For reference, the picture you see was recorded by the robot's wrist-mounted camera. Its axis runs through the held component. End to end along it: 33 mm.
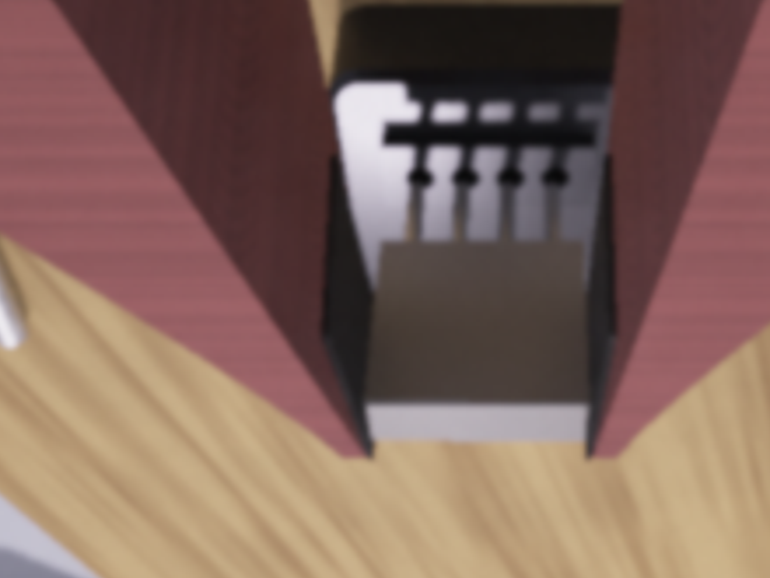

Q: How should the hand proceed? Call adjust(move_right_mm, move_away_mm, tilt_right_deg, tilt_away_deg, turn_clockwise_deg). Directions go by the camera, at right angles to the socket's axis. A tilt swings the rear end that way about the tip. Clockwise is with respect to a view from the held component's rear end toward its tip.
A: adjust(0.3, -0.2, 0, 0, 0)
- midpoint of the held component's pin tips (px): (484, 190)
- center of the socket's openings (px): (487, 178)
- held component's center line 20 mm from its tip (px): (480, 324)
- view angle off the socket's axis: 42°
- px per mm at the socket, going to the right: 8.9
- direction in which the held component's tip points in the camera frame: [0.01, -0.81, 0.58]
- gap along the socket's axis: 2 mm
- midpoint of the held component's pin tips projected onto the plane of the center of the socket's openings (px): (484, 179)
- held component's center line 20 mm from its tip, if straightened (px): (482, 325)
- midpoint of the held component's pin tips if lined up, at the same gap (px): (487, 189)
